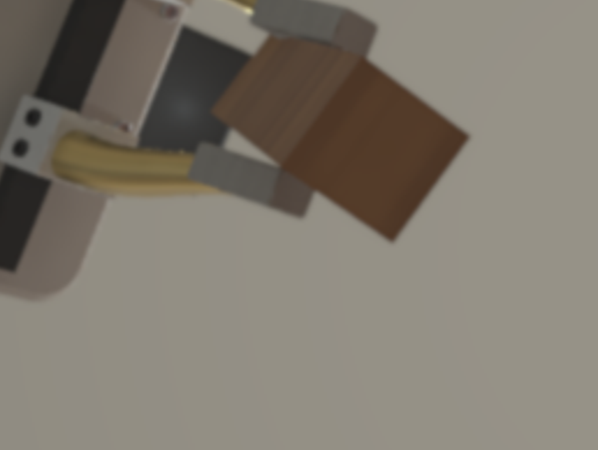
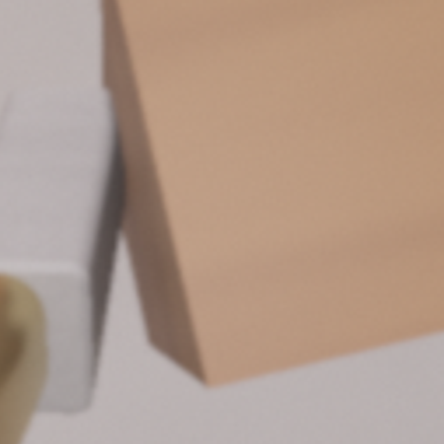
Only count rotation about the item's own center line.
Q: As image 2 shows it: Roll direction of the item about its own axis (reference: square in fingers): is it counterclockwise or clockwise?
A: Counterclockwise
